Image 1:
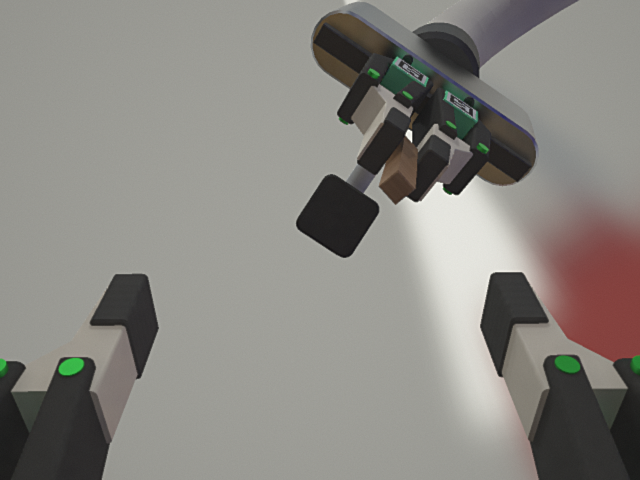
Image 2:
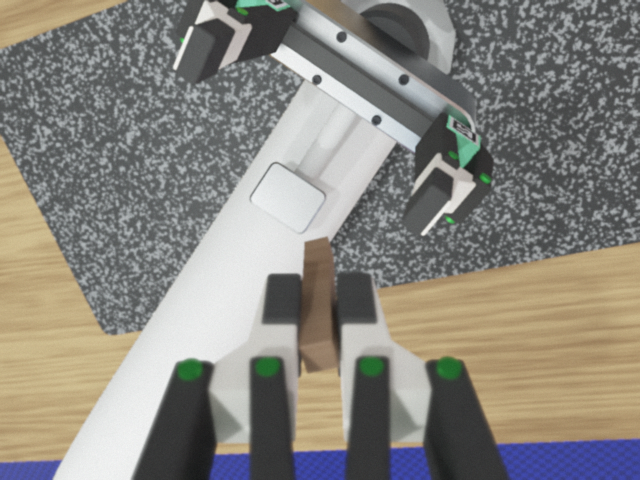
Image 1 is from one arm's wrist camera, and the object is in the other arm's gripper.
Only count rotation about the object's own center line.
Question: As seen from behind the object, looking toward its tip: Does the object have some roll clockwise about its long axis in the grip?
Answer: No
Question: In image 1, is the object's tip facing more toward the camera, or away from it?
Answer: Toward
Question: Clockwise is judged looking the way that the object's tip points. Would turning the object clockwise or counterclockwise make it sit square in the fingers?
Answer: Clockwise
